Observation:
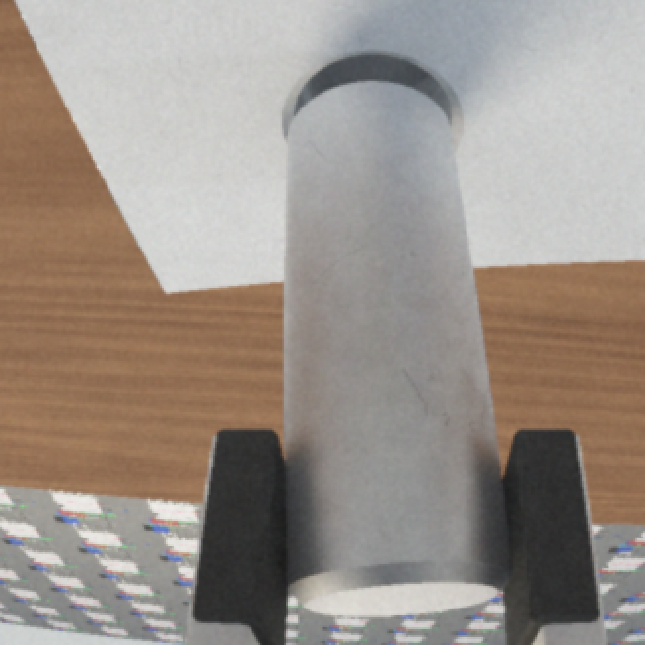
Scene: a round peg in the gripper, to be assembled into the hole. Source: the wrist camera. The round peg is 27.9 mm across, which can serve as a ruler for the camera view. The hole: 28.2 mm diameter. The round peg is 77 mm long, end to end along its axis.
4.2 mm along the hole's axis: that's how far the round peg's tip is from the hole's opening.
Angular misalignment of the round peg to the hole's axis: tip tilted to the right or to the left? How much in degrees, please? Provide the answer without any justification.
4.6 deg left
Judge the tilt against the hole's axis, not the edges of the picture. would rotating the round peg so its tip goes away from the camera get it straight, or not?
yes
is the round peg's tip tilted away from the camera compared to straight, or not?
no
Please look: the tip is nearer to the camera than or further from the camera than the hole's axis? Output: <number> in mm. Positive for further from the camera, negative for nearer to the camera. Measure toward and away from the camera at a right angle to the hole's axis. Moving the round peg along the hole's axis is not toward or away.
-1
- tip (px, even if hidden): (368, 134)
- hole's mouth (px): (372, 126)
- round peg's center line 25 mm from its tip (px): (376, 249)
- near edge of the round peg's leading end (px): (371, 82)
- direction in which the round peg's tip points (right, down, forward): [-0.07, -0.91, 0.41]
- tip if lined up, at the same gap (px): (371, 140)
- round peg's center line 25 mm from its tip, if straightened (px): (364, 238)
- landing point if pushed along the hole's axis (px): (369, 119)
